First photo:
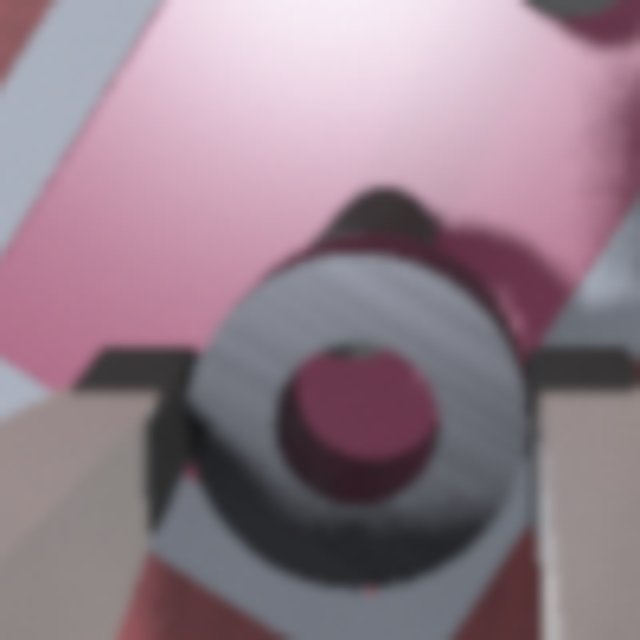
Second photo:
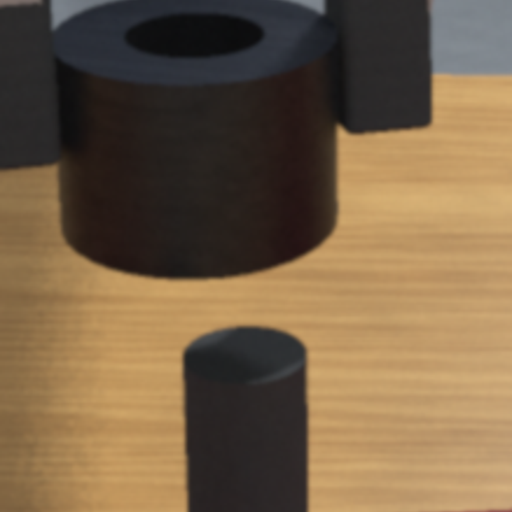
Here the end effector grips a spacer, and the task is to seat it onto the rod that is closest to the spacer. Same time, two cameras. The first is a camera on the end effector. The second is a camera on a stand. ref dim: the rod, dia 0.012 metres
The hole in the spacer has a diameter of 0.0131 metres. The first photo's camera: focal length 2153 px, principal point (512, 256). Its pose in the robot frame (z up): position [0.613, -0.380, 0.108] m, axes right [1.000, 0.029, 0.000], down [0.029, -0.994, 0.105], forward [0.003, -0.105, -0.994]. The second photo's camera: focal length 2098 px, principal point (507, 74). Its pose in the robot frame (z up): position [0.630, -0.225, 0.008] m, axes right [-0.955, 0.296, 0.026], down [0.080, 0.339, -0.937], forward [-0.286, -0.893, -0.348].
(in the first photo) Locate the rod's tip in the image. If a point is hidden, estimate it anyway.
(349, 294)
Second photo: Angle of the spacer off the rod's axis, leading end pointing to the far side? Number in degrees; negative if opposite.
0
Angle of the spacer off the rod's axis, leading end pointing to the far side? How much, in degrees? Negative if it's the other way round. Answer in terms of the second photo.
0
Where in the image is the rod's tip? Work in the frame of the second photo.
(245, 354)
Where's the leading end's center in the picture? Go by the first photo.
(371, 384)
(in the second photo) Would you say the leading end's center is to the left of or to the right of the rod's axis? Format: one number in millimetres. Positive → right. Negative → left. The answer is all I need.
-4.0
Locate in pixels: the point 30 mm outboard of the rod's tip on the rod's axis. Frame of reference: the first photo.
(320, 342)
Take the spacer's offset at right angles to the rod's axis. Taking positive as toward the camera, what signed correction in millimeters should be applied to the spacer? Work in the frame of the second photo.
+5.7 mm
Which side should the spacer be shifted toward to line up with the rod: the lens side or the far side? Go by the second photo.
the lens side
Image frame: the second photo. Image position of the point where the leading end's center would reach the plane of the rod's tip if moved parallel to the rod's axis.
(203, 328)
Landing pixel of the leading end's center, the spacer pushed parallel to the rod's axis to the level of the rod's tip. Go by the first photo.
(380, 363)
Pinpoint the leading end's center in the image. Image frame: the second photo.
(200, 221)
